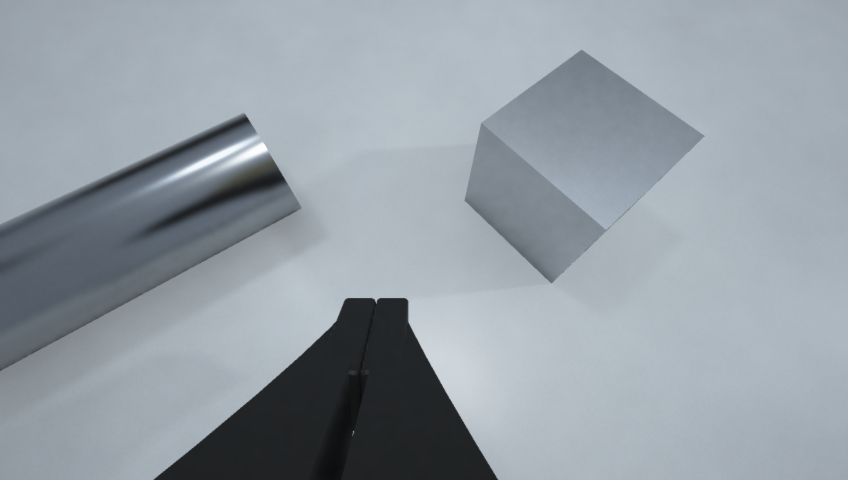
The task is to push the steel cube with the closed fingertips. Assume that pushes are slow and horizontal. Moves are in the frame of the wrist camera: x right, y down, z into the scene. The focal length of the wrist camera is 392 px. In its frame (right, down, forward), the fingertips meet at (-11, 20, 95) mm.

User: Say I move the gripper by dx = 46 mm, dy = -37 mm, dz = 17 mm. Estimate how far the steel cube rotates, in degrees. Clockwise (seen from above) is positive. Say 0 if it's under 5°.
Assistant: 0
